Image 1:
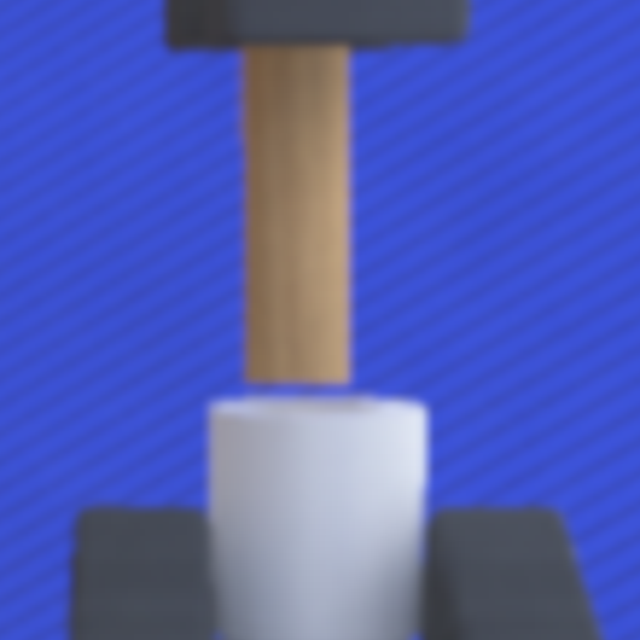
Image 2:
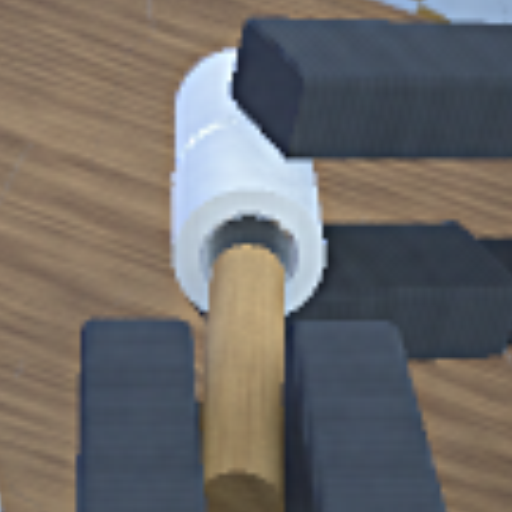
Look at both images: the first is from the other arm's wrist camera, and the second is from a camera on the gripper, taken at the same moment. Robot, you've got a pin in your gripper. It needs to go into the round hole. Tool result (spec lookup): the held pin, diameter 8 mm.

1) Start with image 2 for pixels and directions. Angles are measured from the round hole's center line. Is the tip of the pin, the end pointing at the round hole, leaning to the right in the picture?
Yes
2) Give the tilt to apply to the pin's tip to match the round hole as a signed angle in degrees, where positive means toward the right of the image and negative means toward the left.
-3°
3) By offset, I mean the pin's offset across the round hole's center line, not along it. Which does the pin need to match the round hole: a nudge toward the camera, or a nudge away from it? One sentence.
It needs a nudge toward the camera.
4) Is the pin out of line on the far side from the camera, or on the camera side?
On the far side from the camera, 1 mm.
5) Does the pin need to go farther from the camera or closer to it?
Closer to the camera, by 1 mm.
